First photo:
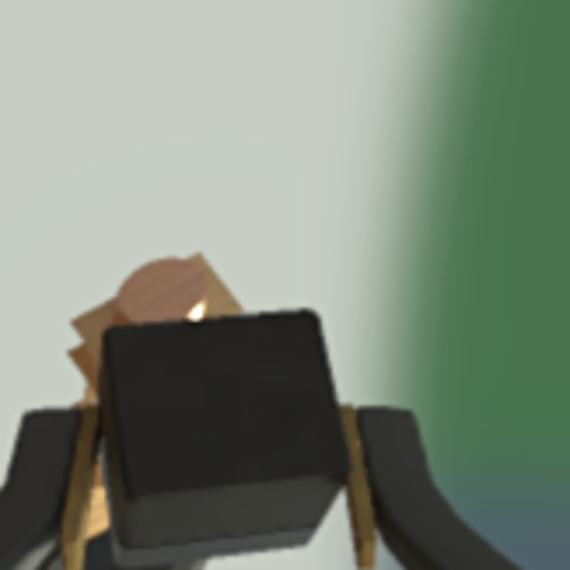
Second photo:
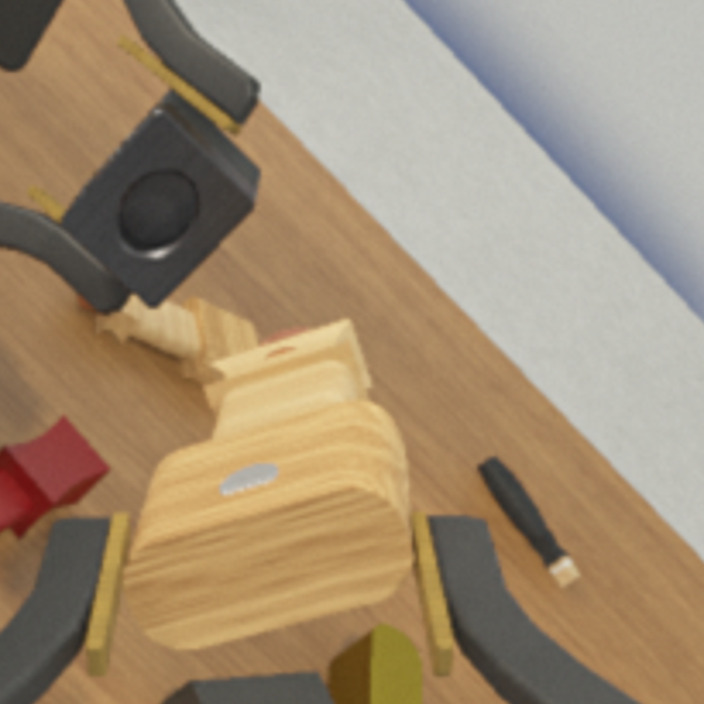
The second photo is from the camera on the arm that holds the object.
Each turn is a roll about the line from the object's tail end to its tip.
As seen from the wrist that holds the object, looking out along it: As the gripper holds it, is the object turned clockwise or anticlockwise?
Anticlockwise
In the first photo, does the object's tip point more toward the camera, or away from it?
Toward
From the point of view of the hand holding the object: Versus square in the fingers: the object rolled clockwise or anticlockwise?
Anticlockwise
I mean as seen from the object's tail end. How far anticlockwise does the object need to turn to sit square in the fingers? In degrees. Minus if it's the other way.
-19
